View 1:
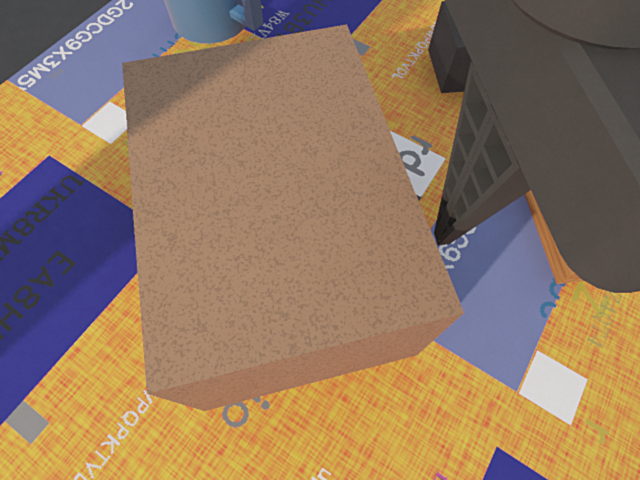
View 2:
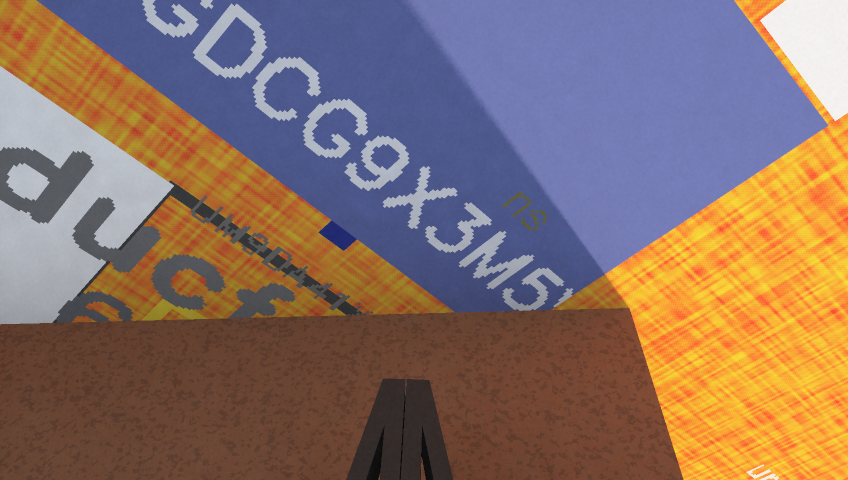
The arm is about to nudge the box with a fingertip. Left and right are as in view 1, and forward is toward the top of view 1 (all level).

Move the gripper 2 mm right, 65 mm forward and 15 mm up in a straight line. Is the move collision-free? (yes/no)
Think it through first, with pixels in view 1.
Path of the gripper's tip: (441, 238) to (438, 134)
Height above the table: 48 mm to 63 mm
Nothing is in the way.
Answer: yes
